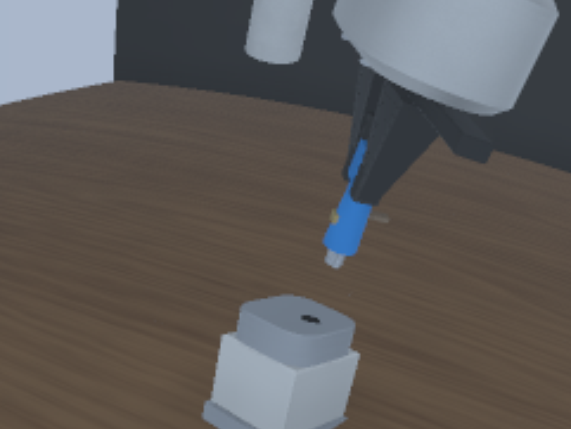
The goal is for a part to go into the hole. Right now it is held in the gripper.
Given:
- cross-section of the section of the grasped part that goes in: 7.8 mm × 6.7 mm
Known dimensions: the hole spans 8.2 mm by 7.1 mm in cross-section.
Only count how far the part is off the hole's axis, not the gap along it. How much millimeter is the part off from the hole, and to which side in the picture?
3.4 mm to the right
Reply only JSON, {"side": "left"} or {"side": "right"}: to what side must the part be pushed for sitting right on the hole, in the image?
{"side": "left"}
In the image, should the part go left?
Yes
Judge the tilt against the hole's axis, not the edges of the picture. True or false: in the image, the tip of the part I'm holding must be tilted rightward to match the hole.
True
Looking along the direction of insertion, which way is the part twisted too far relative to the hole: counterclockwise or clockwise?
clockwise
